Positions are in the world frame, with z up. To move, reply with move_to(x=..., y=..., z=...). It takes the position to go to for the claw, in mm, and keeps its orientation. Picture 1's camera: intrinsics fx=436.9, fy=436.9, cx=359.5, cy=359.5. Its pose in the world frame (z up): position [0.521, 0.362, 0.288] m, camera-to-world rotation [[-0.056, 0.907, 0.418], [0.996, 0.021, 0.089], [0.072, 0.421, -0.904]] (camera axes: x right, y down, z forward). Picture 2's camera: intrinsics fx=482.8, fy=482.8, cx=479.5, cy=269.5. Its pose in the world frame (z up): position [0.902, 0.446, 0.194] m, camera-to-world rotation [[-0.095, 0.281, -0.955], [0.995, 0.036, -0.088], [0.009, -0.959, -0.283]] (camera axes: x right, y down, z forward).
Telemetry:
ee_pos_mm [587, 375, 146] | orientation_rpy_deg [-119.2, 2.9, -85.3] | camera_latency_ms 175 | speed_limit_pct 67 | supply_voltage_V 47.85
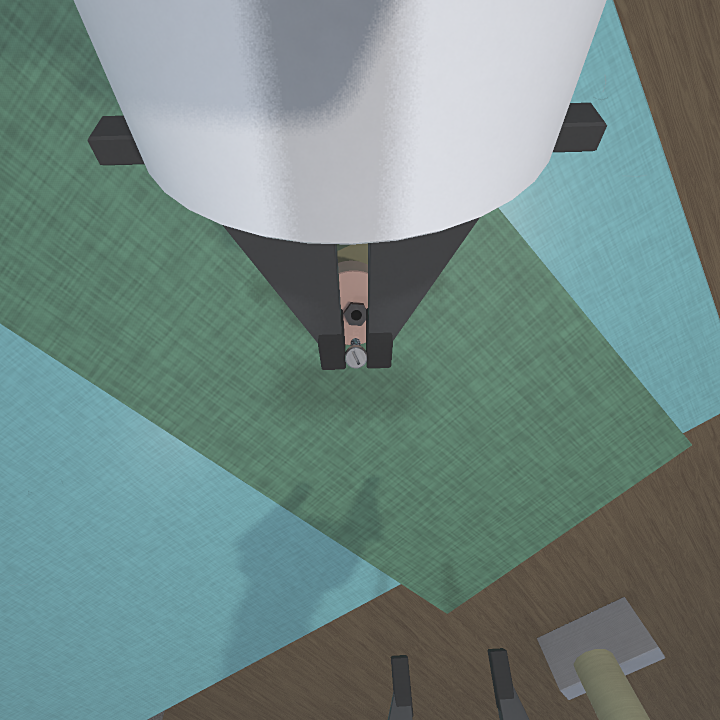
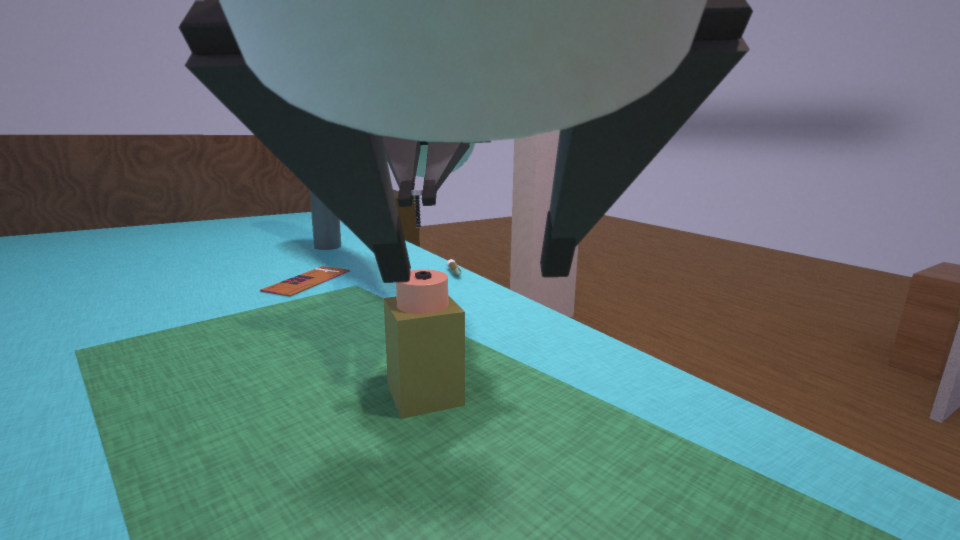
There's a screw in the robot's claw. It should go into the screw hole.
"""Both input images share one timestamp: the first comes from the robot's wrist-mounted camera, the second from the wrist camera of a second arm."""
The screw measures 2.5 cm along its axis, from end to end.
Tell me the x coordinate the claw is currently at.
587 mm
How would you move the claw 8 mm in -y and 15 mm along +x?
move_to(x=602, y=367, z=146)
